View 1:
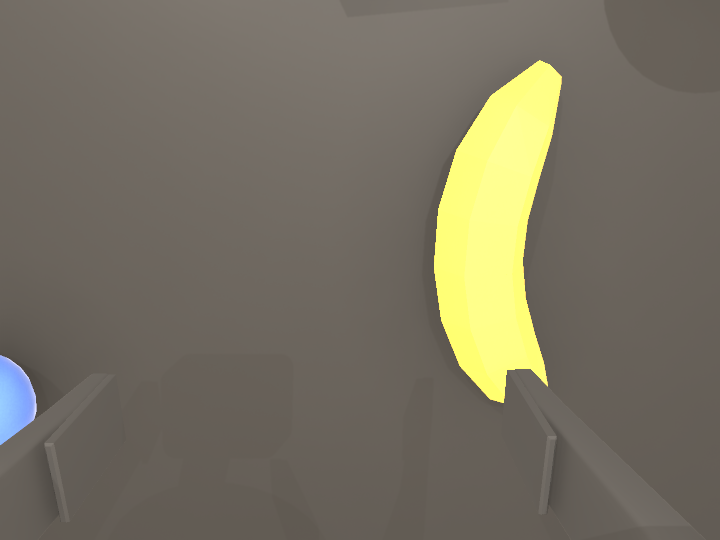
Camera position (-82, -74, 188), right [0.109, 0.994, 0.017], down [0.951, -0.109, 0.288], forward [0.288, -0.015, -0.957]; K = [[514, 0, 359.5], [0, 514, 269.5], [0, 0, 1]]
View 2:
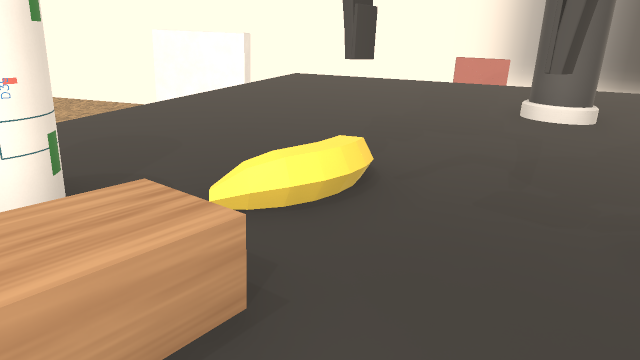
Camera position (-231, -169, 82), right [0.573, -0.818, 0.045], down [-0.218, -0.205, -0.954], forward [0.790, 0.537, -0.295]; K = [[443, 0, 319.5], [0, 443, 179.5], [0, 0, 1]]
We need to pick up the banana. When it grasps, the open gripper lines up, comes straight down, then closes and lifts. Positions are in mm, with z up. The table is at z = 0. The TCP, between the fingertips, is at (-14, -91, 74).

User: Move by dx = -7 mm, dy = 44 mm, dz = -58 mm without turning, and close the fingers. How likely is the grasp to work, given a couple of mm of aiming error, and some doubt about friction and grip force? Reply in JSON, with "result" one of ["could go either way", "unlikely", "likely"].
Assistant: {"result": "could go either way"}
